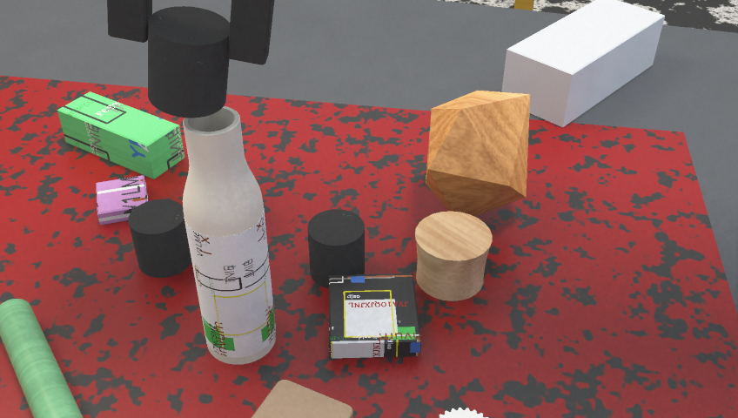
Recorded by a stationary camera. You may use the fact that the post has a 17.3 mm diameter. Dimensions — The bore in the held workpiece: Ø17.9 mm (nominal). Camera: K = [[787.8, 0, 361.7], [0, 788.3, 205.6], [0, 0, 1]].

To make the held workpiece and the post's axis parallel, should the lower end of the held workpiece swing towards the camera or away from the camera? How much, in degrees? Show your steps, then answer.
If it were straight, the held workpiece would be seen about 61° from end-on
It's seen about 58° from end-on
Its back end leans 61 - 58 = 3° towards the camera, so its lower end points away from the camera
Answer: towards, 3°
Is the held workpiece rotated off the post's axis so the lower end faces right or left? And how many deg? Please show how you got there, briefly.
Lower end at x=187, y=97
20 mm back along its center line: x=189, y=36
If it were straight, that would be at x=177, y=35
The difference has a component of 11.9 px right
At about 3.6 px/mm, that's 11.9 / 3.6 = 3.3 mm
Its back end leans asin(3.3 / 20) = 9° that way, so its lower end points left
Answer: left, 9°
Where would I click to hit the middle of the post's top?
x=211, y=119
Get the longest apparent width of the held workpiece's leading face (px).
78 px
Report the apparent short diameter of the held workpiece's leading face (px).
41 px
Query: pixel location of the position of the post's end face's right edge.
x=239, y=115
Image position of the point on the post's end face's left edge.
x=182, y=122
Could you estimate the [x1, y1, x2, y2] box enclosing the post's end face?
[182, 104, 239, 134]
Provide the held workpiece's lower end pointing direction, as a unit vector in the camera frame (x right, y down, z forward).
[-0.17, 0.77, 0.62]
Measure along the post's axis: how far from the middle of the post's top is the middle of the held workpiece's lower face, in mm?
7.5 mm
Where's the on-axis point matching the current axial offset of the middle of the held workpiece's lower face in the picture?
x=208, y=97
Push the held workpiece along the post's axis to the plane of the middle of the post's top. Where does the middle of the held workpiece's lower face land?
x=190, y=118
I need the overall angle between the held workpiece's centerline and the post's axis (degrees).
10°
